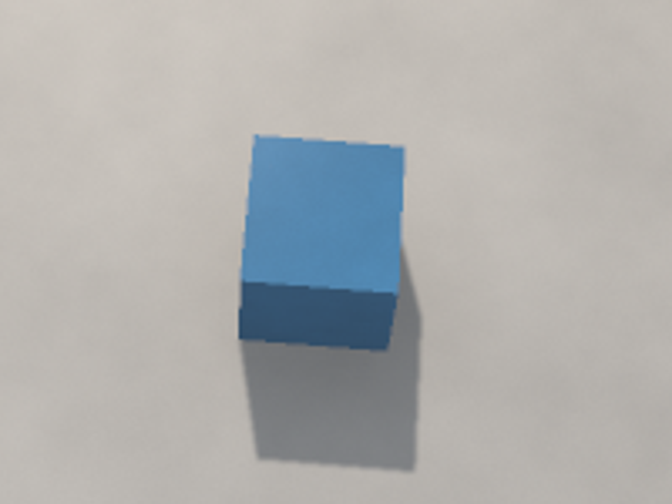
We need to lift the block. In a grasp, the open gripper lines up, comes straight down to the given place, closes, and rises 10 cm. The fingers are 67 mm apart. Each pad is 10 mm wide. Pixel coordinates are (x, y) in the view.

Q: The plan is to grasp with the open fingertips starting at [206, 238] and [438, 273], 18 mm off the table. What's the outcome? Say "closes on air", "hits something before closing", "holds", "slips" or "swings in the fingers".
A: holds
